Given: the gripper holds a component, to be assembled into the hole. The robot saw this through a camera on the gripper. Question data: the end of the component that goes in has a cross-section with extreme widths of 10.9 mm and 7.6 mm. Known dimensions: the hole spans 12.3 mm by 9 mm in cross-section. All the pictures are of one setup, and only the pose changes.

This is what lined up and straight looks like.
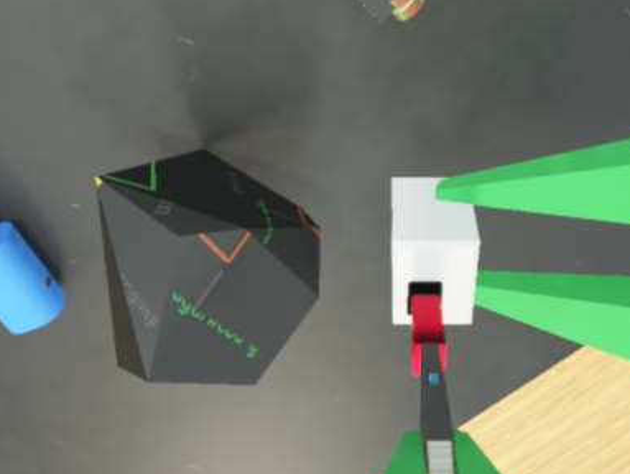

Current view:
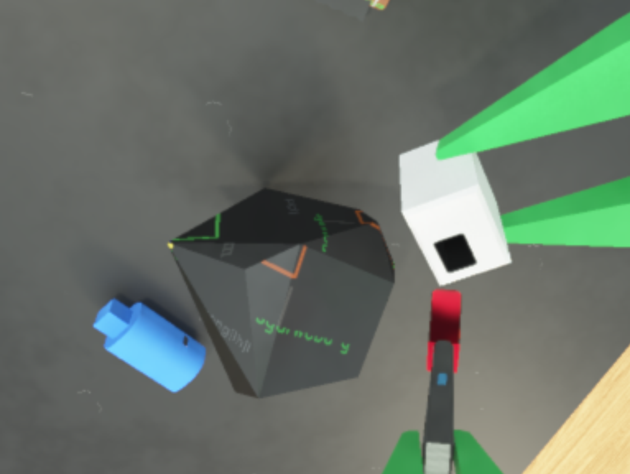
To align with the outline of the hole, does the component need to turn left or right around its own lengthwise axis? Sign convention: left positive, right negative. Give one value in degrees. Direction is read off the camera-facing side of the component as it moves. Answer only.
+23.6
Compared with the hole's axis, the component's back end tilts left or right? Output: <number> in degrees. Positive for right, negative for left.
-7.1
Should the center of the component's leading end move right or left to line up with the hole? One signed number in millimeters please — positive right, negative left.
+4.2
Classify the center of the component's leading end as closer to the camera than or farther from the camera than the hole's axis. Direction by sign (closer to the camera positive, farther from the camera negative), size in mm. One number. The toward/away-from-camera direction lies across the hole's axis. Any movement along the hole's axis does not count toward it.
-1.1
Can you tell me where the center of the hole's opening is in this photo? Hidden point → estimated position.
(455, 253)
